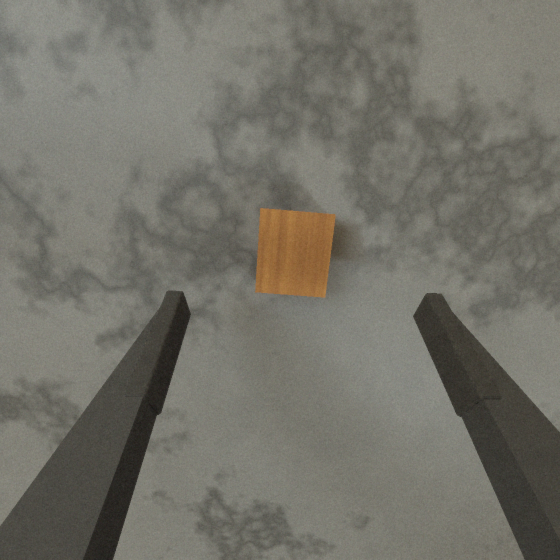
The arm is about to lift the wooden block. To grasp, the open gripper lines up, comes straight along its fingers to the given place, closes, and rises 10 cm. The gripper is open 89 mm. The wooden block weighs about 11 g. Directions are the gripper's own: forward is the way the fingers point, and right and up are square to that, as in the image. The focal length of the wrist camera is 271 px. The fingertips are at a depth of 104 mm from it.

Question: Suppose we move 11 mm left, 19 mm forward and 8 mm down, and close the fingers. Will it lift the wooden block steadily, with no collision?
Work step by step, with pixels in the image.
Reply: Open fingertips: (178, 281) and (373, 283)
Their height above the table: 8 mm
Way in: clear.
The fingers overlap it by 10 mm from their tips.
Width at the pads: 30 mm
Once gripped, the pads press on it about 5° from head-on.
Weight: about 11 g
Center of mass: (292, 251)
The pads can hold that.
Answer: Yes
